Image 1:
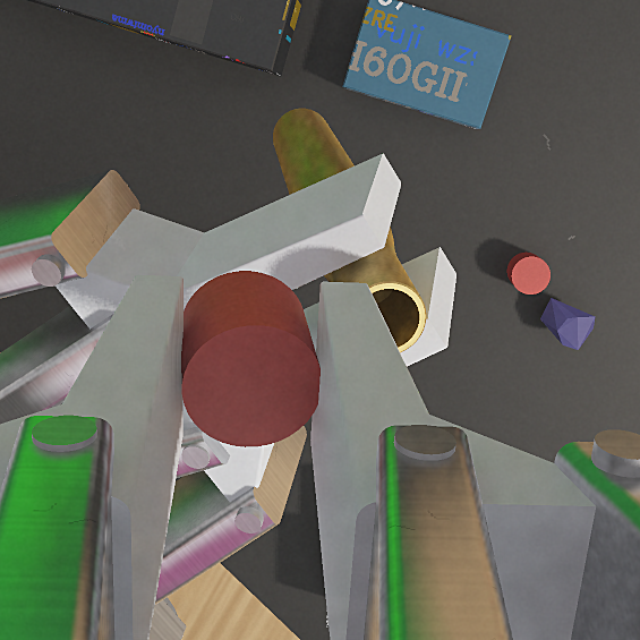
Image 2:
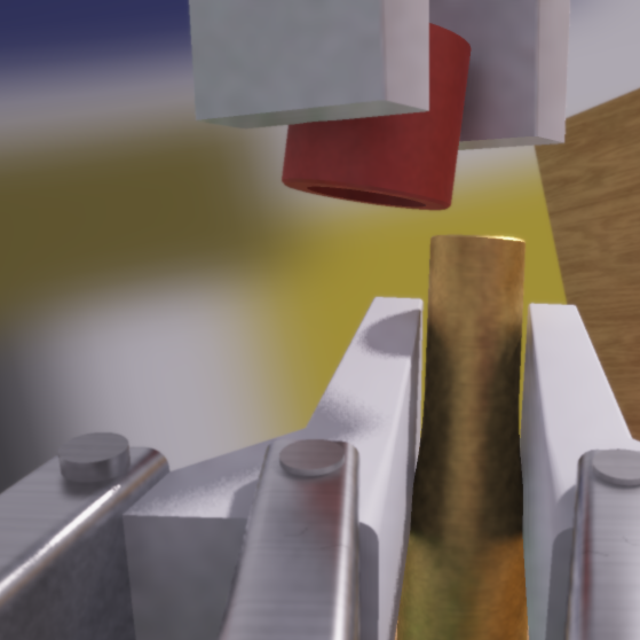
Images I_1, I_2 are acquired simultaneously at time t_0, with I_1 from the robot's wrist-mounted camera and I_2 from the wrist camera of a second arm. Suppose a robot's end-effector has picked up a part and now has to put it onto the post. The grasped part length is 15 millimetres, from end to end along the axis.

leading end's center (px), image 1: x=243, y=327
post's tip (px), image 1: x=387, y=319
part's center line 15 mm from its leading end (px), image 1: x=252, y=387
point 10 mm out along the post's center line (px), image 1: x=401, y=350
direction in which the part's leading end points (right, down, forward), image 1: [-0.14, -0.44, 0.89]
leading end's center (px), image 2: x=367, y=197
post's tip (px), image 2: x=478, y=238
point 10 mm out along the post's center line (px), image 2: x=481, y=148
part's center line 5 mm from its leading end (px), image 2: x=373, y=144
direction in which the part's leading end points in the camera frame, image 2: [-0.13, 0.99, 0.03]
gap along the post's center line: 2.3 mm
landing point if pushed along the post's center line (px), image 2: x=366, y=221
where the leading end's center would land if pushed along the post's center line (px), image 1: x=242, y=320

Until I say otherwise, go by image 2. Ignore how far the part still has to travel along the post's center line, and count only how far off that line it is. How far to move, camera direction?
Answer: 14.9 mm away from the camera.

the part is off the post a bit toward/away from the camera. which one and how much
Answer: toward, 14.9 mm

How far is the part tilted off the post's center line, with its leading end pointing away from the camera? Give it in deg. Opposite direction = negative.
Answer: +1

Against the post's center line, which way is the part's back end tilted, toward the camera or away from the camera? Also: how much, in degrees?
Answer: toward, 1 degree

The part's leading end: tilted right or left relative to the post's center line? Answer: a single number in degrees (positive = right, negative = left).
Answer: -5
